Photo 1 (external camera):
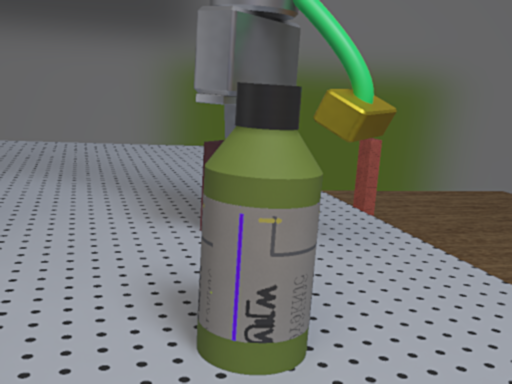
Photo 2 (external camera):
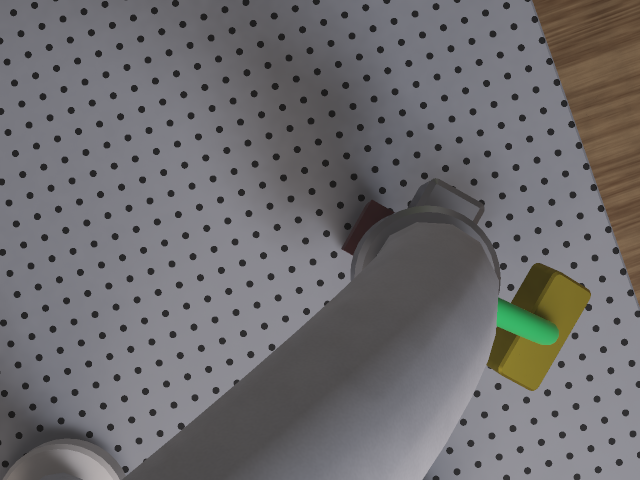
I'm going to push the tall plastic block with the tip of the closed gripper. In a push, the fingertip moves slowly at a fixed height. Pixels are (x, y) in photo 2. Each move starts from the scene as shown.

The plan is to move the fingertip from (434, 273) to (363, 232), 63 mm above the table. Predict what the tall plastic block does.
It starts to tip over.

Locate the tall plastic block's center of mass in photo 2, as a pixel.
(368, 232)

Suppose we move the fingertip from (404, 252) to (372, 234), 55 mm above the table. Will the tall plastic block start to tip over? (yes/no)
yes
